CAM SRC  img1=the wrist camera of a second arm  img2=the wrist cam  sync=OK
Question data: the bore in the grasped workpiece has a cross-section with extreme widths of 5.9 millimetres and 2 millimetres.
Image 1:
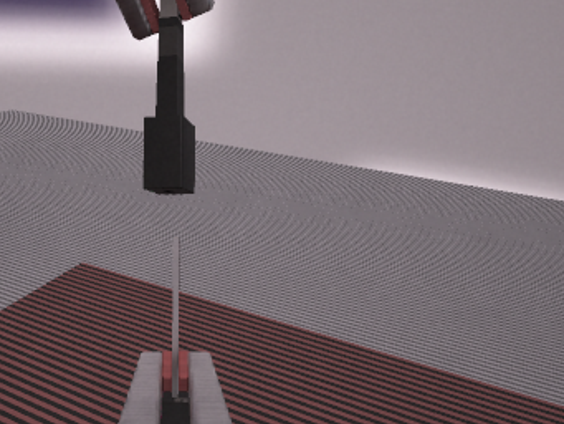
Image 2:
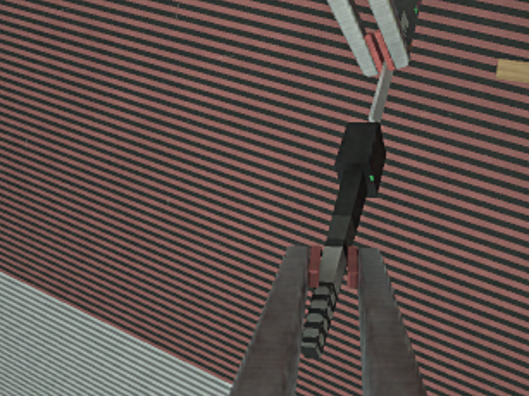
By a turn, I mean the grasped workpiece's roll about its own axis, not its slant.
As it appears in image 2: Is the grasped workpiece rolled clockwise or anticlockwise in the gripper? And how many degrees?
Anticlockwise, 13 degrees
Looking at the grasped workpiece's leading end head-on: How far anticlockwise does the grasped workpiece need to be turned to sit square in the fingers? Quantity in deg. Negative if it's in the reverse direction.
13
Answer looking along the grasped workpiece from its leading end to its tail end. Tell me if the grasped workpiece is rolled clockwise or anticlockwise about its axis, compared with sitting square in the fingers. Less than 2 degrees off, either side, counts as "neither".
Clockwise
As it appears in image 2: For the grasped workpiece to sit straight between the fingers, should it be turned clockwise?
Yes
